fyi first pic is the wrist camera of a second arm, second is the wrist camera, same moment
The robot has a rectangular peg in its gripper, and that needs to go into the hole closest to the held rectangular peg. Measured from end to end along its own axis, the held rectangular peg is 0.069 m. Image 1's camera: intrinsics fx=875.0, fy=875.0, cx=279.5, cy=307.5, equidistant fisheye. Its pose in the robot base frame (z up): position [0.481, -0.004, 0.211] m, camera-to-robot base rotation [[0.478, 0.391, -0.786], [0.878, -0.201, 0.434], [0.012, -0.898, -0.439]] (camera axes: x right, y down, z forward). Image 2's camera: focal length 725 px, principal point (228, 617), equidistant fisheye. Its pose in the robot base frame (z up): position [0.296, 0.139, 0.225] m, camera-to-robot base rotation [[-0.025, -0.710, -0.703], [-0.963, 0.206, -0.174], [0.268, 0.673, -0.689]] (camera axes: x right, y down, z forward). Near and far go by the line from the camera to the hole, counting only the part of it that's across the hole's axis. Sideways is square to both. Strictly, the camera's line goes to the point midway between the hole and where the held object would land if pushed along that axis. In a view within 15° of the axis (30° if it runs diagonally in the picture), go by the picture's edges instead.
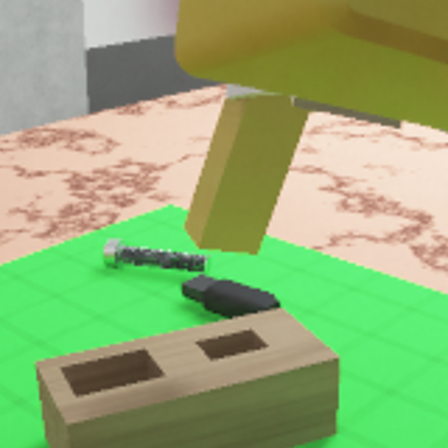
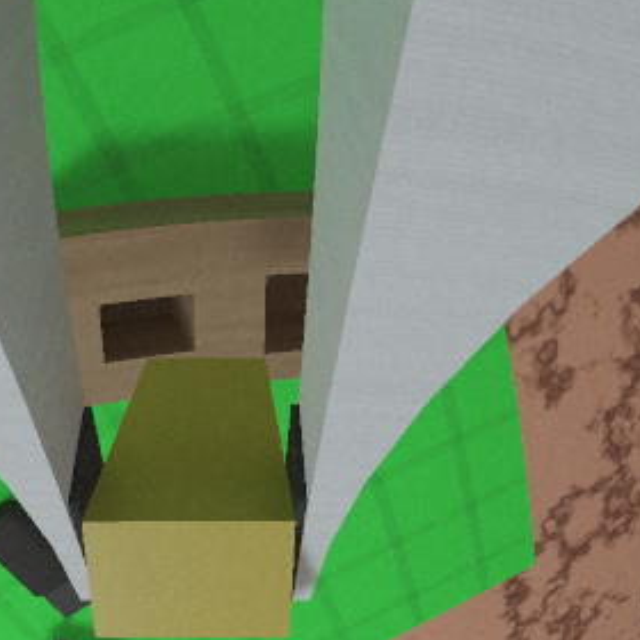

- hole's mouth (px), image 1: (232, 344)
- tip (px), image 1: (220, 240)
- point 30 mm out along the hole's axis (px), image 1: (231, 268)
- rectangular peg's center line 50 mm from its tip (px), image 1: (267, 104)
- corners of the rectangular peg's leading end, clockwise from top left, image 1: (183, 227), (241, 233), (257, 254), (198, 248)
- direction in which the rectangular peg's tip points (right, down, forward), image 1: [-0.32, 0.84, 0.44]
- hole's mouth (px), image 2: (148, 328)
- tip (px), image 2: (206, 394)
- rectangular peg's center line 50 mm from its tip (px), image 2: (196, 505)
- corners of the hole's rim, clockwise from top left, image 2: (98, 305), (193, 293), (195, 350), (104, 363)
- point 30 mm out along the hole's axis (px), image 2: (174, 377)
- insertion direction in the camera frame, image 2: [-0.27, -0.67, 0.69]
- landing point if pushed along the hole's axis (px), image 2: (165, 323)
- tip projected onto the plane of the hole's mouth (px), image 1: (222, 347)

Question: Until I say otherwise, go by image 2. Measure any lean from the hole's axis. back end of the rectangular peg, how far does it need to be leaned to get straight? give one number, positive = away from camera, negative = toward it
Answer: +15°

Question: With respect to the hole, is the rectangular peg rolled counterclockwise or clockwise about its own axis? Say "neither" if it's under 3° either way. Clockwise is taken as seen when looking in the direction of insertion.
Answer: neither

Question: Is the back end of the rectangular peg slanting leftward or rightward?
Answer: It slants leftward.

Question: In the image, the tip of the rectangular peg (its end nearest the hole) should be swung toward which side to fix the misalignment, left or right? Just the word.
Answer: left

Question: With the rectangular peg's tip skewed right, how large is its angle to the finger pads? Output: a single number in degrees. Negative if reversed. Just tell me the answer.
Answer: 0
